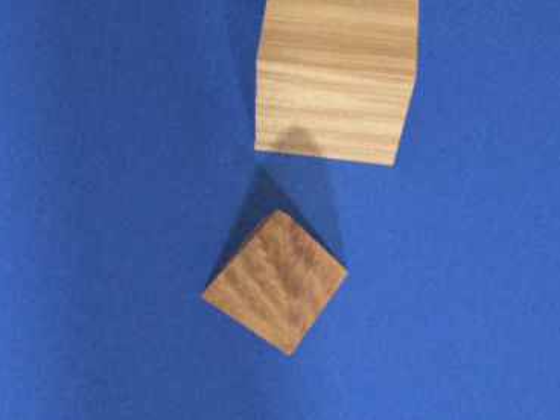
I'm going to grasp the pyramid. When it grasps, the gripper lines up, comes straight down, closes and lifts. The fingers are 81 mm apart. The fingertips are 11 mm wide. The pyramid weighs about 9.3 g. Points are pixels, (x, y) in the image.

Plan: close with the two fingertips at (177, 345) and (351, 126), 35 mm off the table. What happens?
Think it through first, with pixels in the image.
Way in: clear.
The fingers overlap it by 5 mm from their tips.
Width at the pads: 5 mm
Once gripped, the pads press on it about 20° from head-on.
Weight: about 9.3 g
Center of mass: (276, 267), 0 mm horizontally from the middle of where it's gripped
The pads can hold that.
Answer: It's held firmly, and lifts cleanly.
